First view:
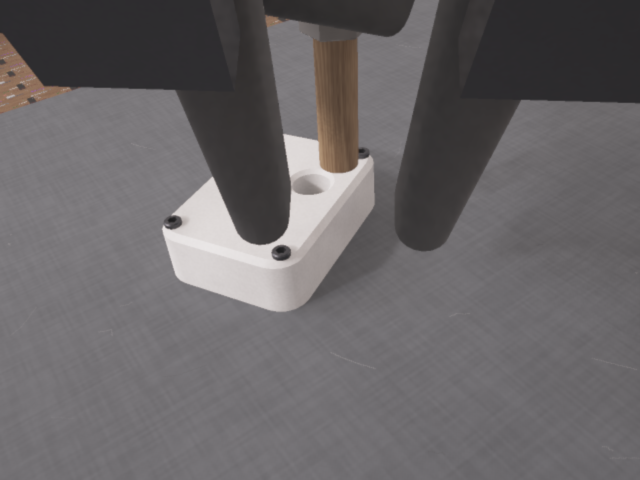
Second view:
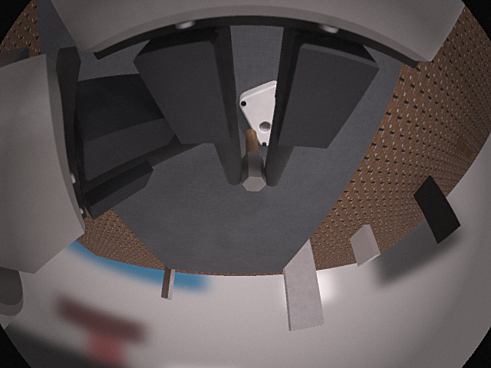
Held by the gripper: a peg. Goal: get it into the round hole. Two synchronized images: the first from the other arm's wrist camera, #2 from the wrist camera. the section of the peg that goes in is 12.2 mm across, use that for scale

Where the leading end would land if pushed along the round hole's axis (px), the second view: [250, 127]
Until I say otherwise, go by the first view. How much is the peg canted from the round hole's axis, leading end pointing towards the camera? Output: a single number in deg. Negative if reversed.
0
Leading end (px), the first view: [338, 162]
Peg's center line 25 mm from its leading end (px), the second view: [251, 147]
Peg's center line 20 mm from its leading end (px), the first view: [337, 104]
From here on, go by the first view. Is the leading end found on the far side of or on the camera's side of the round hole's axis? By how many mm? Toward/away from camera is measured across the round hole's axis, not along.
14.2 mm to the camera's side
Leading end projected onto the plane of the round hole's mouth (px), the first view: [341, 203]
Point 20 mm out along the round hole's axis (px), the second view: [267, 136]
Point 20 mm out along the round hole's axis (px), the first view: [305, 130]
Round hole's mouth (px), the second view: [265, 127]
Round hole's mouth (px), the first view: [311, 181]
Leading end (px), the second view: [250, 133]
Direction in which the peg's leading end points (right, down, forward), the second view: [-0.02, -0.75, 0.66]
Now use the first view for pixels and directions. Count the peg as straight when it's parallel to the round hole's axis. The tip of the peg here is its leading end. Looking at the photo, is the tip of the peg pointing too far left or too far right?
It's pointing too far left.
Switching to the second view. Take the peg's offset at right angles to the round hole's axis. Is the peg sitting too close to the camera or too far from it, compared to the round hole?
Too close
